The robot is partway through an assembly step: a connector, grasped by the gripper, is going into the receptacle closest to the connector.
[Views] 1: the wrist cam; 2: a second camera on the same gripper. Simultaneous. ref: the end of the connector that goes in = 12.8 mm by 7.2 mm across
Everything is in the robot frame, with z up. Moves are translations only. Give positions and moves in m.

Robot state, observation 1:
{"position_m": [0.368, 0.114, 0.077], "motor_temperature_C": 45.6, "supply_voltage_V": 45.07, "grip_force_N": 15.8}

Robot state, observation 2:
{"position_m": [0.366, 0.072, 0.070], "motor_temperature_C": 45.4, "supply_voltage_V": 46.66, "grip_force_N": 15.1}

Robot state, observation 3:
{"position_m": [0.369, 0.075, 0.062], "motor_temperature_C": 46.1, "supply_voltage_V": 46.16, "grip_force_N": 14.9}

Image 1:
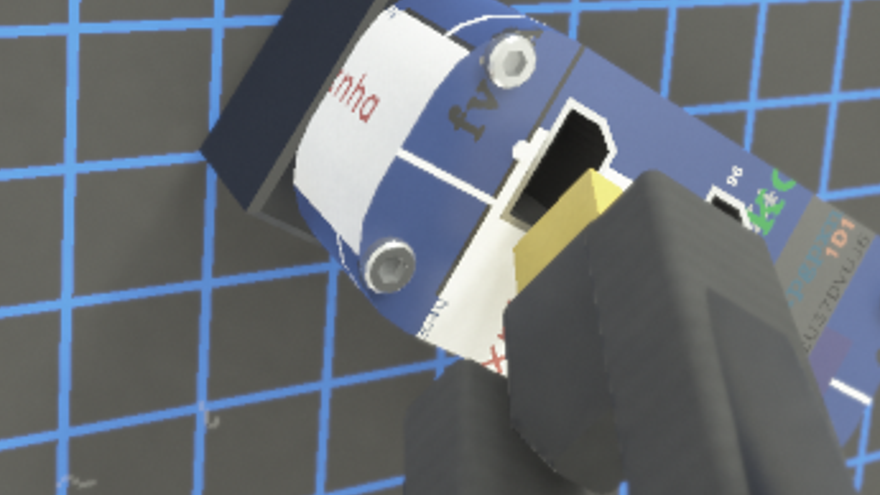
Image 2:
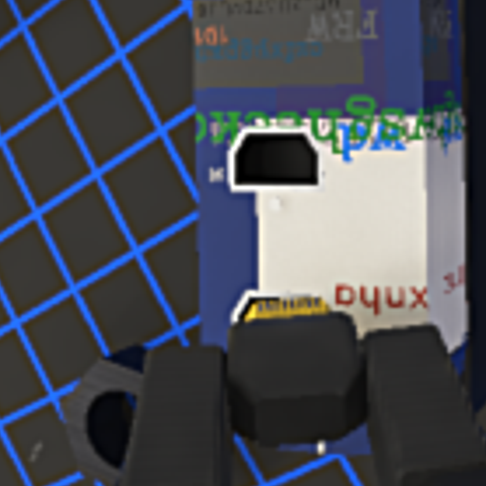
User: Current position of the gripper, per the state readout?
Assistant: [0.369, 0.075, 0.062]
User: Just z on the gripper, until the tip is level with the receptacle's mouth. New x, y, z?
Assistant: [0.369, 0.075, 0.058]
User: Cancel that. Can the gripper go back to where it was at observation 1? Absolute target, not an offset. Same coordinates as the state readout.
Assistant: [0.368, 0.114, 0.077]
